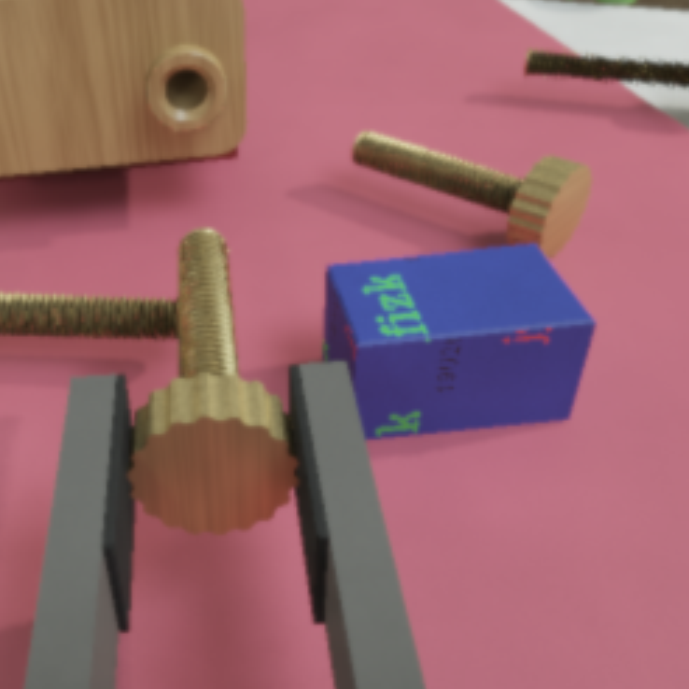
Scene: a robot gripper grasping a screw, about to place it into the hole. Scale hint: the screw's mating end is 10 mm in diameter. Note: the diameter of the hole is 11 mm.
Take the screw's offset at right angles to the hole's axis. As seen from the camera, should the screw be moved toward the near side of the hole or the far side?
near

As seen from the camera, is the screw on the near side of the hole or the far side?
far

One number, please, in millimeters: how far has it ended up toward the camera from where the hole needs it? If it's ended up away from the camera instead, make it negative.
-5.8 mm

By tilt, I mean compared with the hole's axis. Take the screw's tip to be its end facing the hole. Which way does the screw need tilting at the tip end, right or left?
Left

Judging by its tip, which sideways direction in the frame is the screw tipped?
Right

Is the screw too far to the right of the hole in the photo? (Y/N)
N

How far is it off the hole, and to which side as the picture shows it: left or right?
2.6 mm to the left
